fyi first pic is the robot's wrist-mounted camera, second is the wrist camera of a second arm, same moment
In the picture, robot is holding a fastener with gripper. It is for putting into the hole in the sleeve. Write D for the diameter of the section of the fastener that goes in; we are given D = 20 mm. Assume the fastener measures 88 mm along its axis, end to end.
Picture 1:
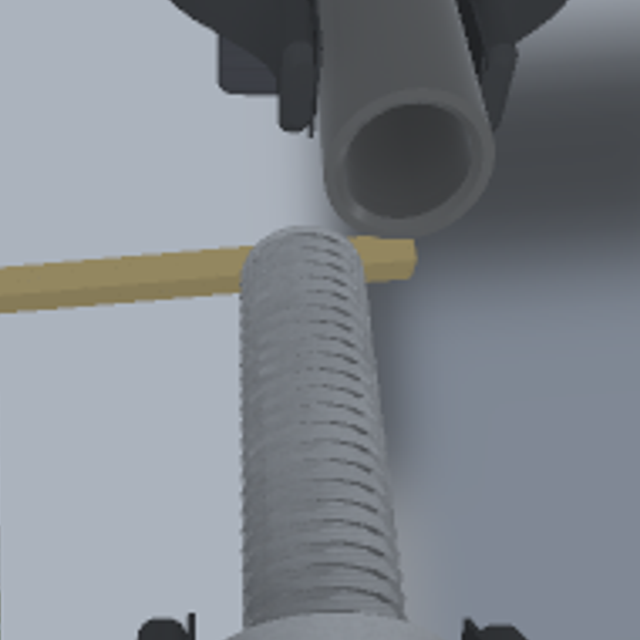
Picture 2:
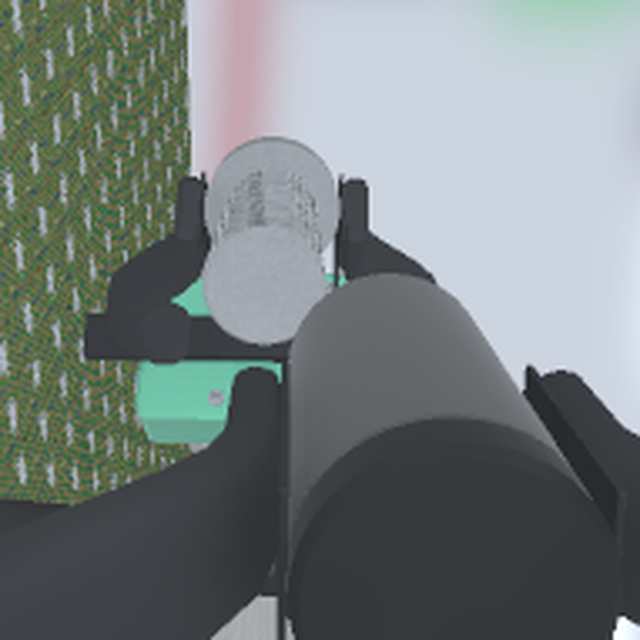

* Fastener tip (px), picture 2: (263, 287)
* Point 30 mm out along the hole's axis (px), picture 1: (429, 287)
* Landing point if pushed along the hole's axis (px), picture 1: (296, 205)
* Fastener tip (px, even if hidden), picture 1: (301, 274)
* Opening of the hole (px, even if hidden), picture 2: (386, 369)
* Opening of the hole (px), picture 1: (408, 169)
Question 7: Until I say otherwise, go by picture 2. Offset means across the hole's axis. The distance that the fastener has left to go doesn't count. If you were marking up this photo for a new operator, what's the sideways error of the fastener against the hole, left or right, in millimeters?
Left, 16.6 mm
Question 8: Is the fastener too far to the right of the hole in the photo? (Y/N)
N
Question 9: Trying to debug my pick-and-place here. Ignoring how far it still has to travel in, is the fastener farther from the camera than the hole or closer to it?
Closer
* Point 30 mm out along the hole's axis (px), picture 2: (370, 312)
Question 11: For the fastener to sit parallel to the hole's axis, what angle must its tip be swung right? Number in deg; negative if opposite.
0
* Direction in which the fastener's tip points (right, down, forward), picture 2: [0.00, 0.26, -0.97]
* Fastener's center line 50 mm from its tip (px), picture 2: (270, 228)
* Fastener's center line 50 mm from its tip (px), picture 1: (317, 521)
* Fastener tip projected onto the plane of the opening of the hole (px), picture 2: (260, 318)
